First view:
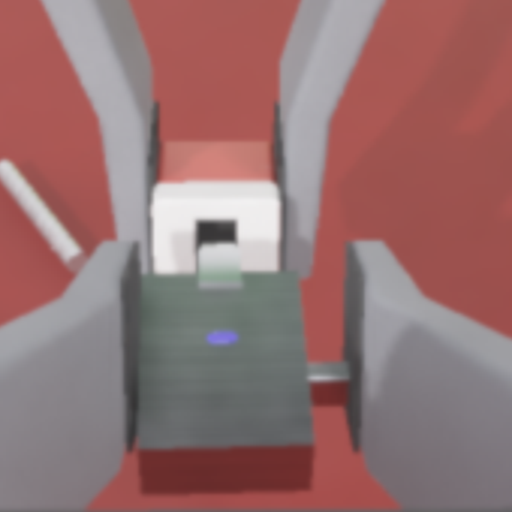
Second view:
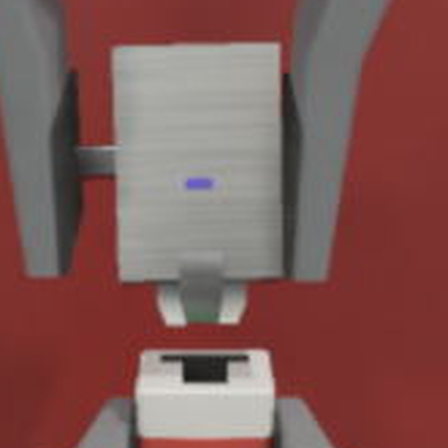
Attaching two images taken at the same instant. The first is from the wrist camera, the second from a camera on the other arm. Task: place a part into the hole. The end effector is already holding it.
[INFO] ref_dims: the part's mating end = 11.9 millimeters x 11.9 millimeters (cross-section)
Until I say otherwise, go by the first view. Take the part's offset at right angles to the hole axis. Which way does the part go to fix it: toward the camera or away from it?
Away from the camera, 2 mm.
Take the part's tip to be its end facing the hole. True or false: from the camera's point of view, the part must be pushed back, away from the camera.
True
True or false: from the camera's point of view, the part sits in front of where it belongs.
True
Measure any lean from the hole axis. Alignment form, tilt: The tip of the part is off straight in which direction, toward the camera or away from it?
The tip is off straight by 19° toward the camera.
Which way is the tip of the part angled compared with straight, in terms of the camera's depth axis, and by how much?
Toward the camera, 19°
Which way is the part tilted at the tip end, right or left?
Left
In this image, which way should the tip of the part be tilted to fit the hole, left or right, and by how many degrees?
Right, 2 degrees
